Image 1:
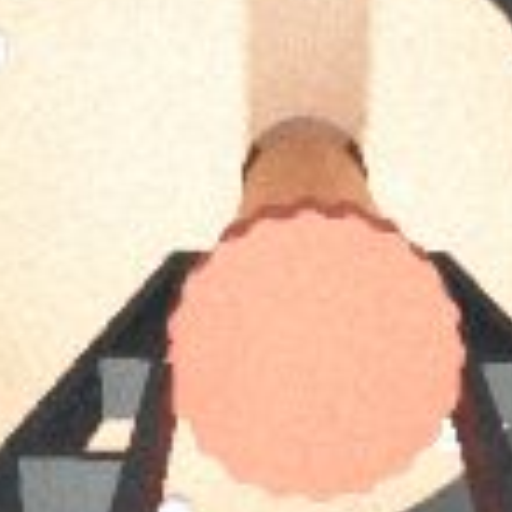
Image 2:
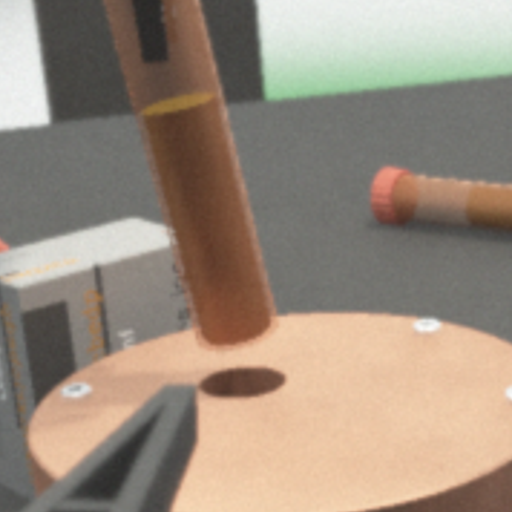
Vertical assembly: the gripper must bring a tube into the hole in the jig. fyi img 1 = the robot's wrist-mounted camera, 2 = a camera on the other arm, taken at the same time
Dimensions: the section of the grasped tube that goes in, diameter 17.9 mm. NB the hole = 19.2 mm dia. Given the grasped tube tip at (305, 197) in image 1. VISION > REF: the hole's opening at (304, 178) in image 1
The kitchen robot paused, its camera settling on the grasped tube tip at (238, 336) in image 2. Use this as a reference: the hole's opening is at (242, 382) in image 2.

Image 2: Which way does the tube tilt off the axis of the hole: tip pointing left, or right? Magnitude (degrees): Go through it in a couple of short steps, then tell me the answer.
Tip at (238, 336)
50 mm back along its center line: (179, 109)
If it were straight, that would be at (216, 104)
The difference has a component of 37.3 px left
At about 4.97 px/mm, that's 37.3 / 4.97 = 7.5 mm
Its rear end leans asin(7.5 / 50) = 9° that way, so its tip points right
=> right, 9°
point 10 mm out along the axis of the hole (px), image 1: (305, 196)
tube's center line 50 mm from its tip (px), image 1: (309, 259)
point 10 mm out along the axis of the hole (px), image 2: (238, 339)
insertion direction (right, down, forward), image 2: [0.05, 0.92, 0.39]
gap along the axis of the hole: 10.5 mm
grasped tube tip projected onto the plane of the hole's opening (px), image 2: (243, 382)
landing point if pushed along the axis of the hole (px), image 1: (304, 178)
